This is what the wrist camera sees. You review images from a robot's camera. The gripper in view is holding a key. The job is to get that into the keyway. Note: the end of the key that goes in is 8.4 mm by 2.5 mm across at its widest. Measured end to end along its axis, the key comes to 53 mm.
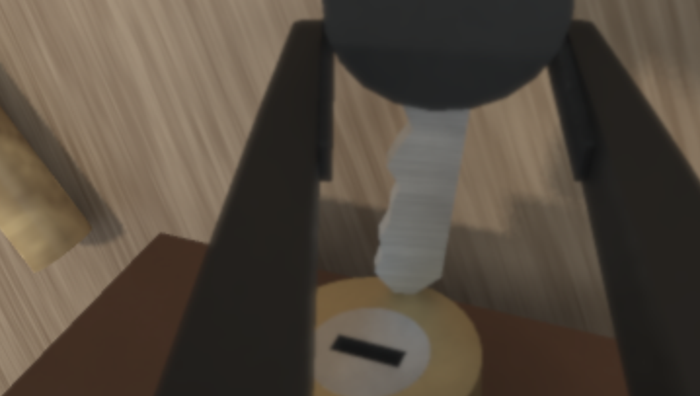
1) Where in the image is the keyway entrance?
(367, 350)

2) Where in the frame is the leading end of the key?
(403, 285)

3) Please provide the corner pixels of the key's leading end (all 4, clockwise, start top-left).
(393, 278), (413, 279), (414, 293), (394, 292)

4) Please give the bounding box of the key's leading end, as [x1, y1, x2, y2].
[393, 278, 414, 293]

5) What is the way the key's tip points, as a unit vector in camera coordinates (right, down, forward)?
[-0.08, 0.88, 0.47]

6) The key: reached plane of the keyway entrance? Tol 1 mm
Yes

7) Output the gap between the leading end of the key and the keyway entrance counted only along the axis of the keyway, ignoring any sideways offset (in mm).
0.4 mm

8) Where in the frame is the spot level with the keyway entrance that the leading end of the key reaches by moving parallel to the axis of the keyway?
(404, 288)

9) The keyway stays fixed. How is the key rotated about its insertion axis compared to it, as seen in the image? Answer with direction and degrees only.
counterclockwise 23 degrees

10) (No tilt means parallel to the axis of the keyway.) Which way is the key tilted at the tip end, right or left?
Left

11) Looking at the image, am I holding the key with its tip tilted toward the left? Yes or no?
Yes

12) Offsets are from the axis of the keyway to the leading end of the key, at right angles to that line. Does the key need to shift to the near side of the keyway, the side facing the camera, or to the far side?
near

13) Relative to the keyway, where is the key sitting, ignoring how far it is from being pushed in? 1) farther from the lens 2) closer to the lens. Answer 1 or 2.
1

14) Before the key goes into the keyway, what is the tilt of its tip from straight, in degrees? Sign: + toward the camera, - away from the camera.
-4°

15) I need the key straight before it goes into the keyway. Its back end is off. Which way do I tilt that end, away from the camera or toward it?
Away from the camera.

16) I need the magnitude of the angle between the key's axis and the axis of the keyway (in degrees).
9 degrees
